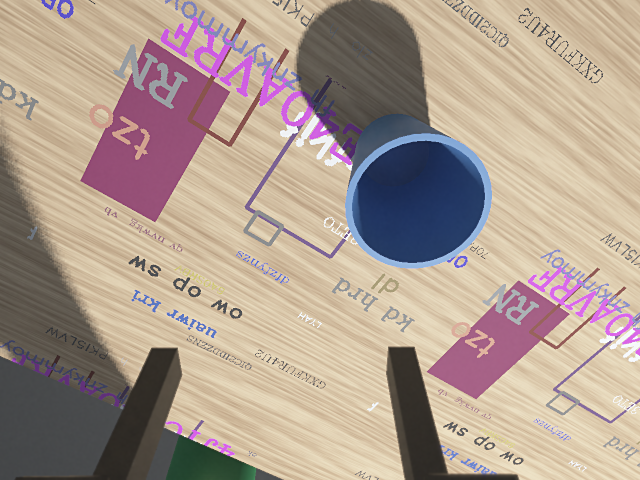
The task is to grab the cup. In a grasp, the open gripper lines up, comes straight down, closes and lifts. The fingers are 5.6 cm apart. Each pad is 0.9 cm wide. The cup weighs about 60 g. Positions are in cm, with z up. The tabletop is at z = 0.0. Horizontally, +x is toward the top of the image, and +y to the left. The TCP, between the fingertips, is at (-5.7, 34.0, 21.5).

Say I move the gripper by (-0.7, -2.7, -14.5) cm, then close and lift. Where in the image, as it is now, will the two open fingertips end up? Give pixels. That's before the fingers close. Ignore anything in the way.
(299, 189) and (402, 189)

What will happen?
It's held firmly, and lifts cleanly.

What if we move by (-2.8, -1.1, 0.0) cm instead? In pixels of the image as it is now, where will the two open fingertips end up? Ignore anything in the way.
(227, 435) and (416, 434)

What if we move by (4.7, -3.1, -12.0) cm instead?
(304, 95) and (430, 95)
